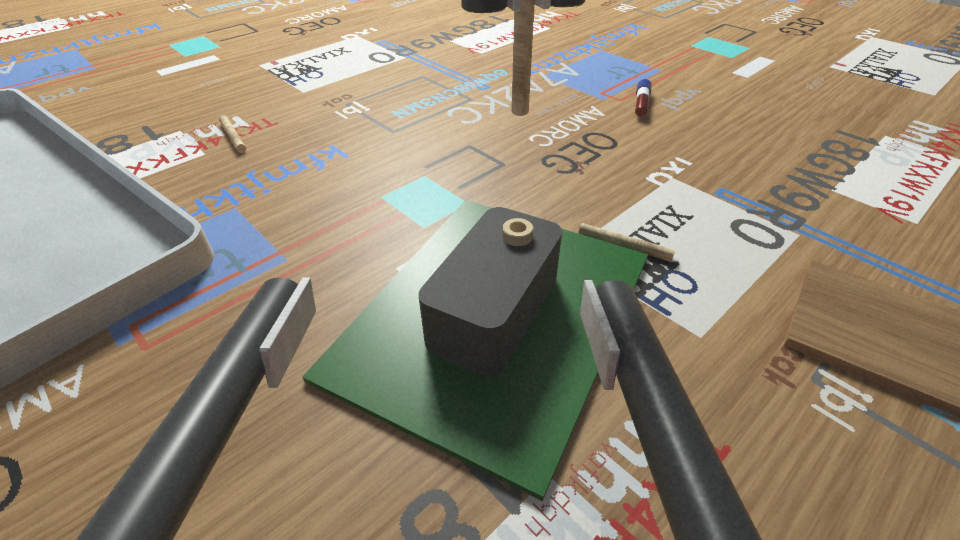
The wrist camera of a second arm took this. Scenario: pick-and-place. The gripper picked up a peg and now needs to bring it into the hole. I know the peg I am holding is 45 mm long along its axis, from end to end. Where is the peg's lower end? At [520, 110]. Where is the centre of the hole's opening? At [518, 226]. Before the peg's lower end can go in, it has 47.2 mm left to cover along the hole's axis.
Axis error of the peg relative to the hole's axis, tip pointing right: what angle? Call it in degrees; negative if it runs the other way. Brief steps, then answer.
Tip at [520, 110]
30 mm back along its center line: [523, 19]
If it were straight, that would be at [524, 13]
The difference has a component of 0.4 px left
At about 3.5 px/mm, that's 0.4 / 3.5 = 0.1 mm
Its back end leans asin(0.1 / 30) = 0° that way
=> 0
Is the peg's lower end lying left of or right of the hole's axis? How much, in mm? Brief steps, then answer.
Tip at [520, 110], hole at [518, 226]
Gap along the axis ≈ 47.2 mm
Pushed straight in, it lands at [514, 224]
Its miss has a component of 3.4 px left
Scale that way ≈ 2.57 px/mm
Offset = 3.4 / 2.57 = 1.3 mm
=> Left, 1.3 mm
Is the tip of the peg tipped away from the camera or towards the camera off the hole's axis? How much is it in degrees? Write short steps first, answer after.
If it were straight, the peg would be seen about 64° from end-on
It's seen about 56° from end-on
Its back end leans 64 - 56 = 8° towards the camera, so its tip points away from the camera
=> Away, 8 deg
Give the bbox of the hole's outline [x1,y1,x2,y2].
[509, 221, 526, 232]
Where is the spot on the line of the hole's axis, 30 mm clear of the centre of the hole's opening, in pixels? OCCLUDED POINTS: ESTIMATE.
[521, 159]
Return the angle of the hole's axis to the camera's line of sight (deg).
52 deg
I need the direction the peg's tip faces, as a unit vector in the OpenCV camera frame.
[0.02, 0.63, 0.77]
